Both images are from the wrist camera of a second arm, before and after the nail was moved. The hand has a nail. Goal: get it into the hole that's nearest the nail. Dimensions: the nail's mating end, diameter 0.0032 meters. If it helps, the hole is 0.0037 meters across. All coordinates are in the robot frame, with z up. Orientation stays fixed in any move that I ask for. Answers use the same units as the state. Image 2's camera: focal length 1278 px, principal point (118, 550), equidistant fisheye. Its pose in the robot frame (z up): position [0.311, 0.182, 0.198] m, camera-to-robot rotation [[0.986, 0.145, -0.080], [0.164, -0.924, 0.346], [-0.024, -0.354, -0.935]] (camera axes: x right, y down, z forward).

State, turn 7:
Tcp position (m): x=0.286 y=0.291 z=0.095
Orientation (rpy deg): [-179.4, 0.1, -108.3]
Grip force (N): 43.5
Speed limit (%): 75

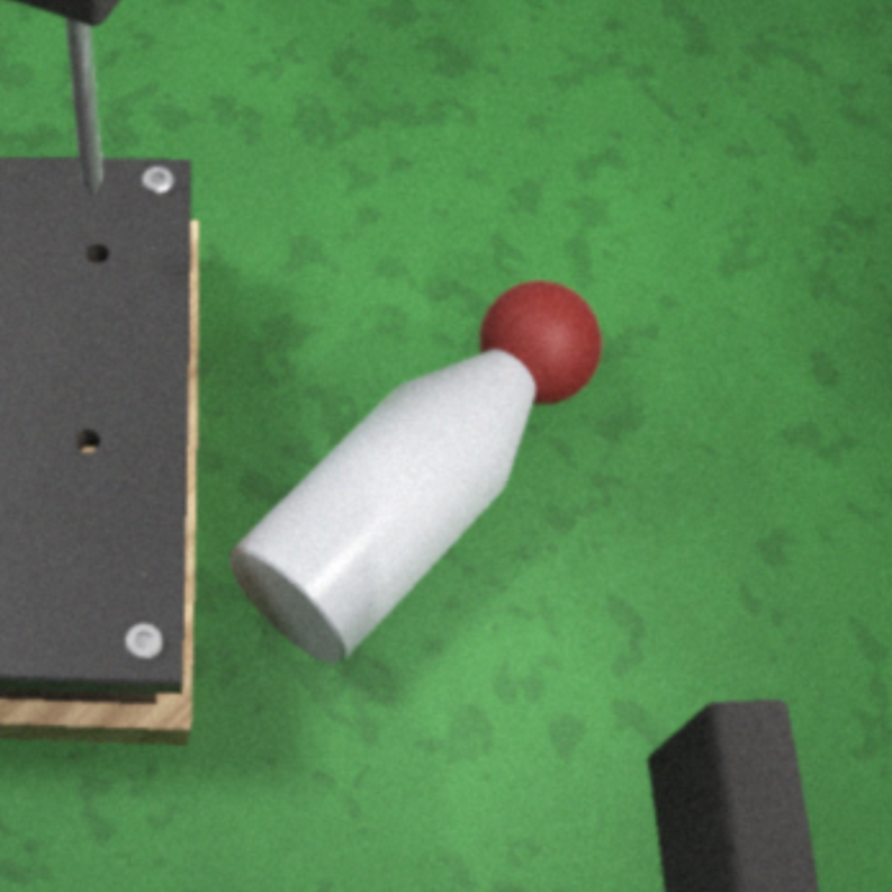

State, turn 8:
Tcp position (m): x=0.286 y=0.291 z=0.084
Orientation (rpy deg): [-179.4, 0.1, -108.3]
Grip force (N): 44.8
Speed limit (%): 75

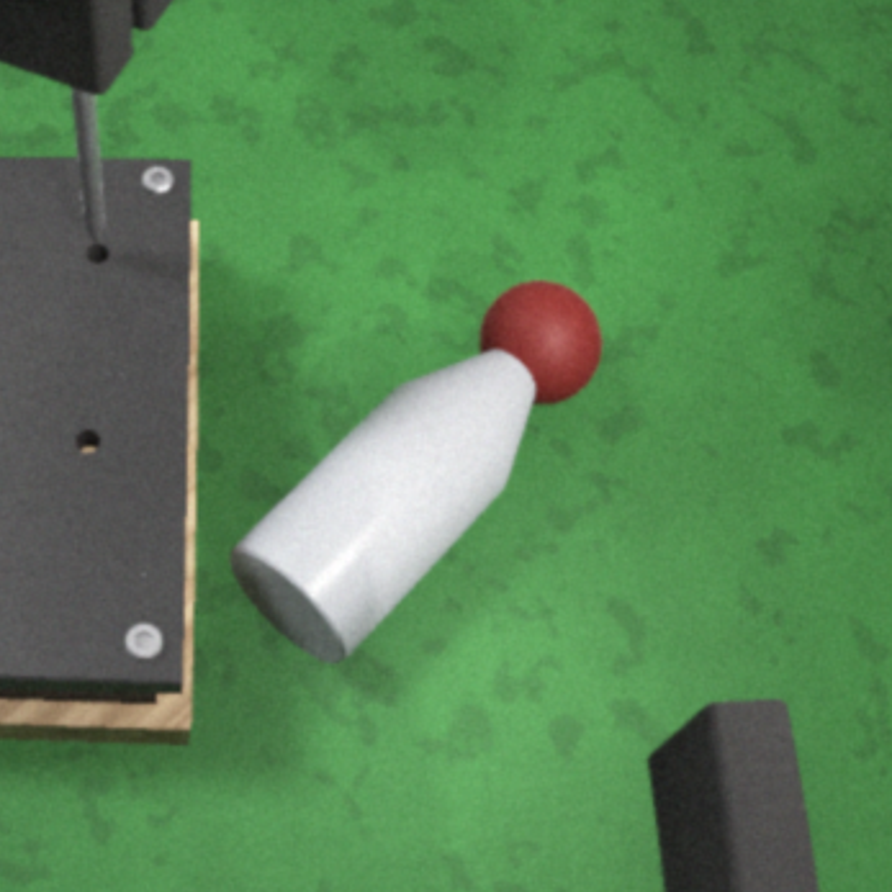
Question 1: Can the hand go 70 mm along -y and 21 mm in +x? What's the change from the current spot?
x=0.021 y=-0.070 z=0.000
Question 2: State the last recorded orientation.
[-179.4, 0.1, -108.3]
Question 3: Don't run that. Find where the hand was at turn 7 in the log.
x=0.286 y=0.291 z=0.095
